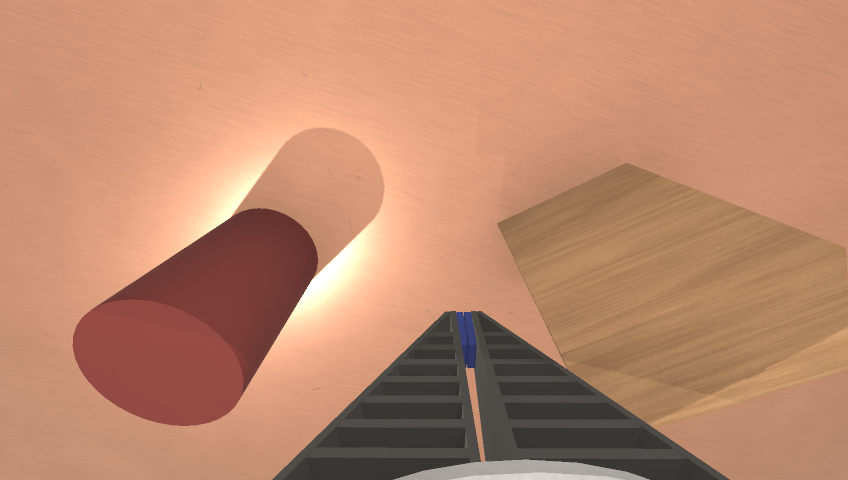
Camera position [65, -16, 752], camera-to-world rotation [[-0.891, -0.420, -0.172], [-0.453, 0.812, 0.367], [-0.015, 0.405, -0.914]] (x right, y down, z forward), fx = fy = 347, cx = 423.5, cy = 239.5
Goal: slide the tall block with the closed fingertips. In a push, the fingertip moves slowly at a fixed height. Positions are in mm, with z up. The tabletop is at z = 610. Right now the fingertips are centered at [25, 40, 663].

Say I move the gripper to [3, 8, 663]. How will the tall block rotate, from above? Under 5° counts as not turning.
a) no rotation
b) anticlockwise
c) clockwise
c
